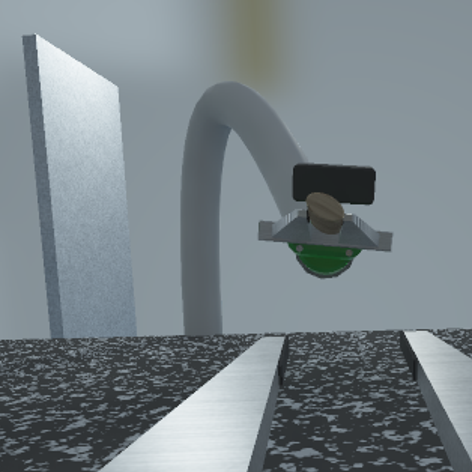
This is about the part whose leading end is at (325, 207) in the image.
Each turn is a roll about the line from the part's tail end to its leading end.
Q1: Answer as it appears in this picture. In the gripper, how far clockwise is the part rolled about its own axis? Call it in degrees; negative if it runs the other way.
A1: 23
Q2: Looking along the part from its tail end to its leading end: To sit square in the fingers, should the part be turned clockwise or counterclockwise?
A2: clockwise
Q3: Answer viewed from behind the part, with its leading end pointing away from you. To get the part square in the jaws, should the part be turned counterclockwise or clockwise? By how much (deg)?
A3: 23° clockwise
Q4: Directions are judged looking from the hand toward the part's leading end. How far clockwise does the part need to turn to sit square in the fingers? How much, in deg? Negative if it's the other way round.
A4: 23
